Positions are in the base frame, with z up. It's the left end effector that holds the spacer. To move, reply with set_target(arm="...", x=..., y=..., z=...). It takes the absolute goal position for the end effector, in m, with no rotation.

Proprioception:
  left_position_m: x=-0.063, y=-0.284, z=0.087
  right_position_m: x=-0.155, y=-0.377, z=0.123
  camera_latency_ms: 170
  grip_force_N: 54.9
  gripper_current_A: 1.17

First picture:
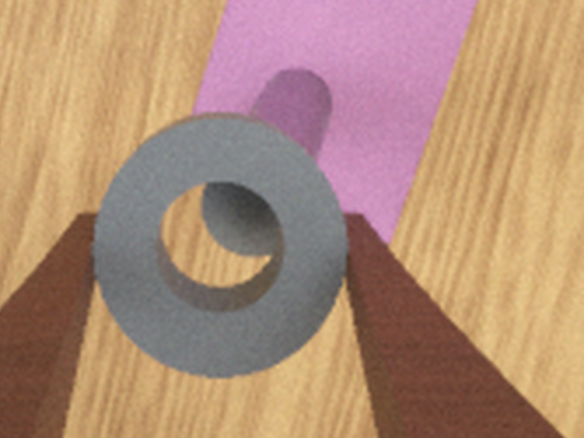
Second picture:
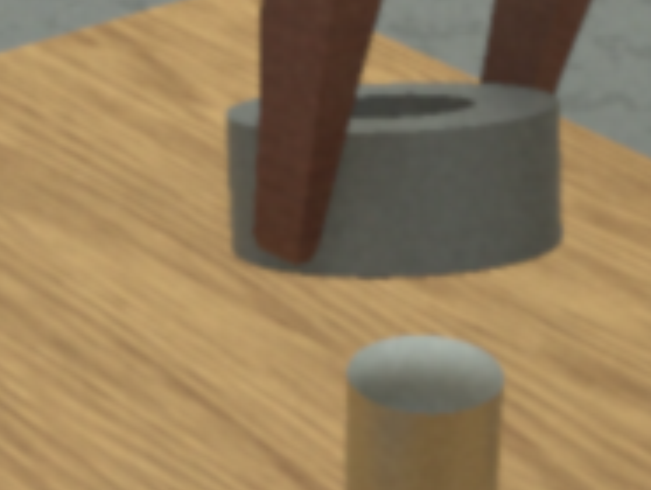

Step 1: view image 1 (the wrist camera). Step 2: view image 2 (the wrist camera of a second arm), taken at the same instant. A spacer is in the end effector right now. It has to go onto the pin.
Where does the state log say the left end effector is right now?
x=-0.063, y=-0.284, z=0.087
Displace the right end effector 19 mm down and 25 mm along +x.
set_target(arm="right", x=-0.130, y=-0.377, z=0.104)
